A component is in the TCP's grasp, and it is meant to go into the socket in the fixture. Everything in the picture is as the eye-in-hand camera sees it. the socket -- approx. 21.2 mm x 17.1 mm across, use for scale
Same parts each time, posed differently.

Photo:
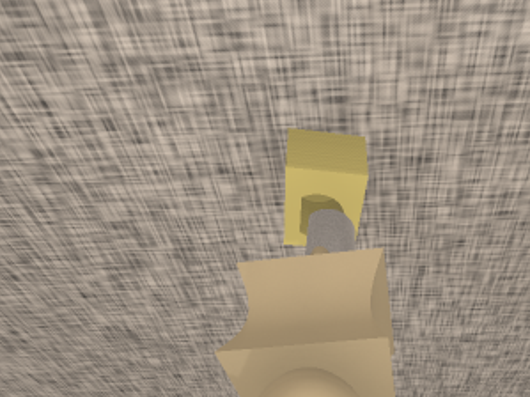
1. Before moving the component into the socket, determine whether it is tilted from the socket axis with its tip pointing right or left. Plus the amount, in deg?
3 degrees right
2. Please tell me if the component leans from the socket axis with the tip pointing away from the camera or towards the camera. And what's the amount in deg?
6 degrees away
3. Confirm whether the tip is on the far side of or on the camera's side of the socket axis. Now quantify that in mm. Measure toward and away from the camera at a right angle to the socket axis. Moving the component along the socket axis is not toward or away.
4.0 mm to the camera's side
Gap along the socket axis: 11.8 mm

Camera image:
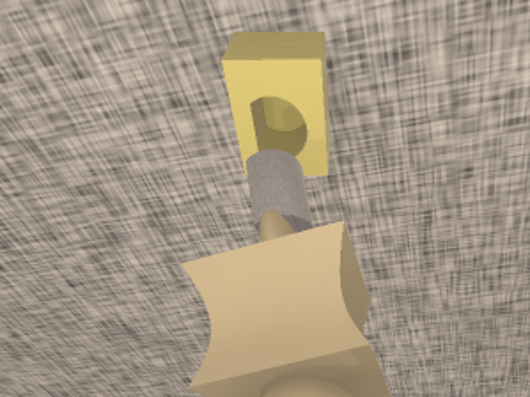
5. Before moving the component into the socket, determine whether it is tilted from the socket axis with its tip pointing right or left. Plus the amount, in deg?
16 degrees left
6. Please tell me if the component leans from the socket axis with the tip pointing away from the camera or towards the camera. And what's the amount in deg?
13 degrees towards
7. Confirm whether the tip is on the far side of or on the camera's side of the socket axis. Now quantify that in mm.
5.6 mm to the far side
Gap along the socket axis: 14.9 mm

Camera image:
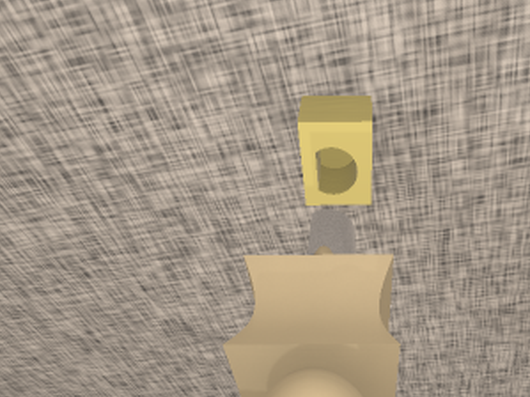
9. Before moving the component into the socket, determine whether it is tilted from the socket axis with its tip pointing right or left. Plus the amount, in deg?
0 degrees
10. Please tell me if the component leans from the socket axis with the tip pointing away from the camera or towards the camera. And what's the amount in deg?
0 degrees
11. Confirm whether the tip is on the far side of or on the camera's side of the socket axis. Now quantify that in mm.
0.0 mm
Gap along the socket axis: 40.1 mm

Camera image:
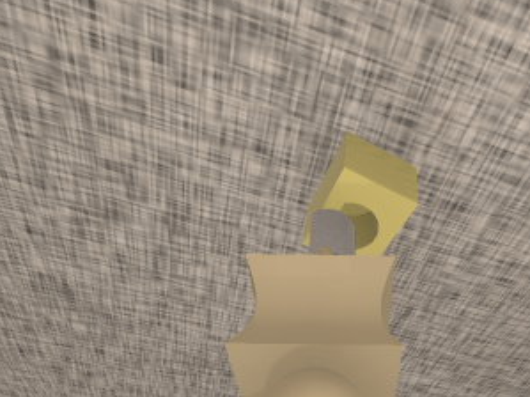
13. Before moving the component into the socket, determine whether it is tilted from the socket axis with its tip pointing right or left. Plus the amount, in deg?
2 degrees left
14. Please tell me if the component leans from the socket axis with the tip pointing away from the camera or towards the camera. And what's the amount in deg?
2 degrees away
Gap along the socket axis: 2.4 mm
